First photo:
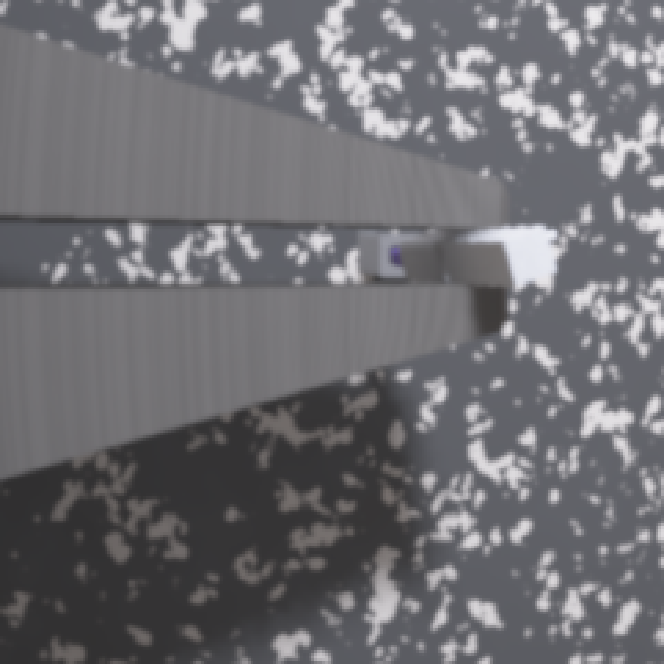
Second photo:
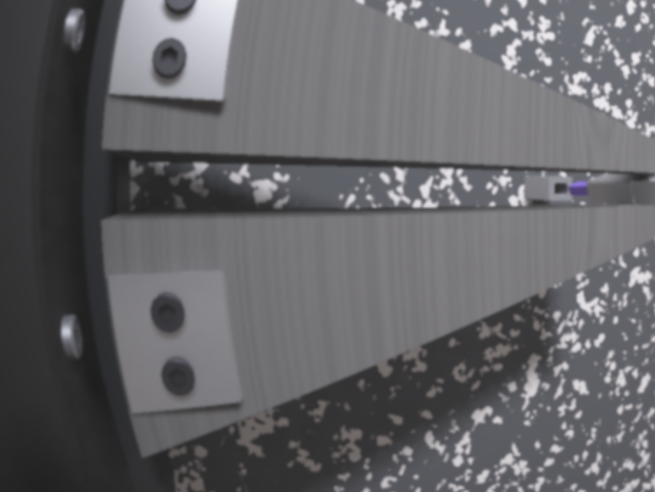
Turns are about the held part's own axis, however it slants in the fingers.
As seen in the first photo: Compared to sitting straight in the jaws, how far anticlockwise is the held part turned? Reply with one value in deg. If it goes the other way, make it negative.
17.4
